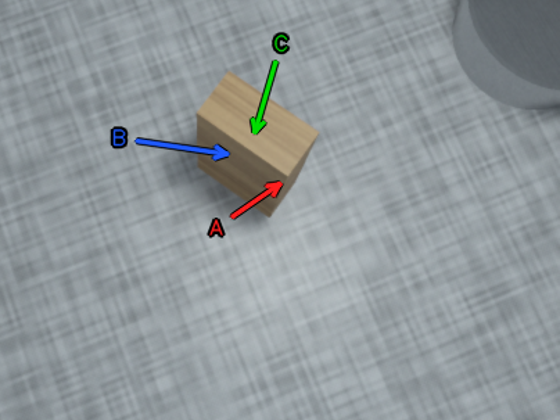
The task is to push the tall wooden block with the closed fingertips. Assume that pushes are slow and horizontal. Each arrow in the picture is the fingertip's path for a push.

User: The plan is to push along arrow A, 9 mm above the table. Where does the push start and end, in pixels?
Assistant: From (232, 216) to (279, 184)

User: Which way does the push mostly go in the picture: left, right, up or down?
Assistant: right

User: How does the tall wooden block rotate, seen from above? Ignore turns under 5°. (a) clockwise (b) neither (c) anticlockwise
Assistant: c
